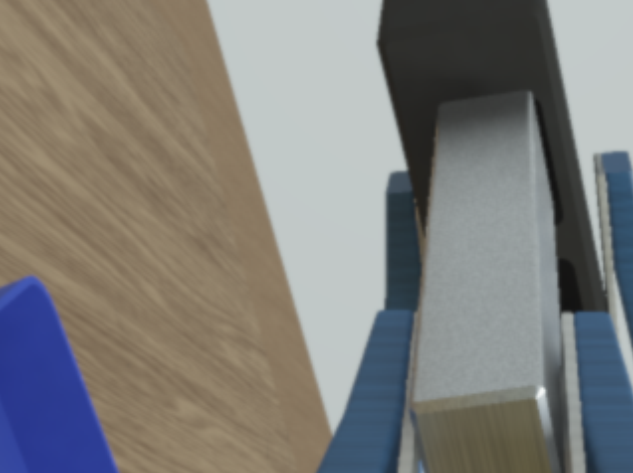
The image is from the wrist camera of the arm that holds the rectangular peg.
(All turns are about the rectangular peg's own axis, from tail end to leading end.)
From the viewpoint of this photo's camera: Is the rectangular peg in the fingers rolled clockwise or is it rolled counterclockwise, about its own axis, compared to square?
counterclockwise
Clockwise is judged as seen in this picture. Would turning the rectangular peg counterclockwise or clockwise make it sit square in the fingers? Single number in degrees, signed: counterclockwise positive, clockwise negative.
-10.6
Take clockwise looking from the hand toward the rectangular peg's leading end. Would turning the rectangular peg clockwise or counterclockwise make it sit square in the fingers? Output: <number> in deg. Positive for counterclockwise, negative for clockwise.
-10.6
